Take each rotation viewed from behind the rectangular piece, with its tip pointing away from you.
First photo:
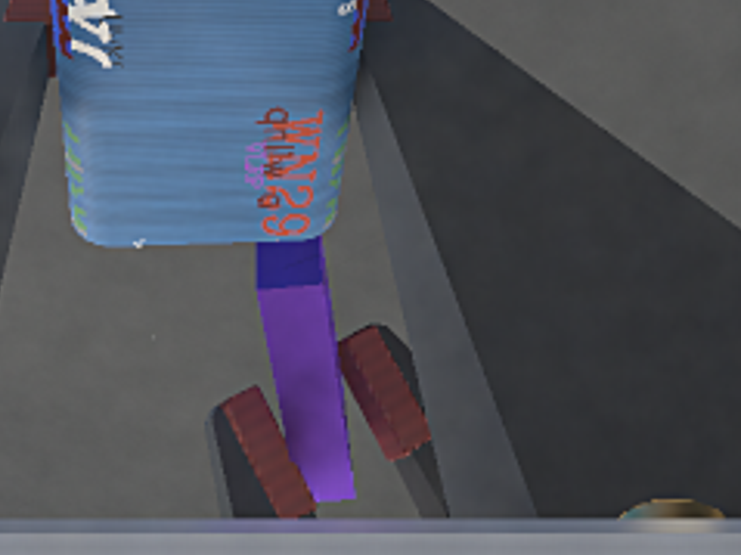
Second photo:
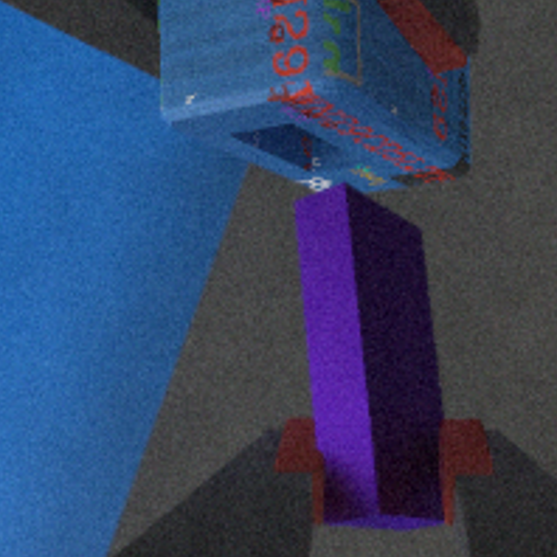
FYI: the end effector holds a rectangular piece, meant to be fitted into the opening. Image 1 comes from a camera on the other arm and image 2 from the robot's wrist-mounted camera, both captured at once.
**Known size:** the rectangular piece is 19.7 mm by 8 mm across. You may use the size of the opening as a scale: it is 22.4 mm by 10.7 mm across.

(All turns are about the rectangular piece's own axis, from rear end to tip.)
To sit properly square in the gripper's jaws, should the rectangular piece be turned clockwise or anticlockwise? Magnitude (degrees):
clockwise, 32 degrees

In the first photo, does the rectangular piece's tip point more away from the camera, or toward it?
toward
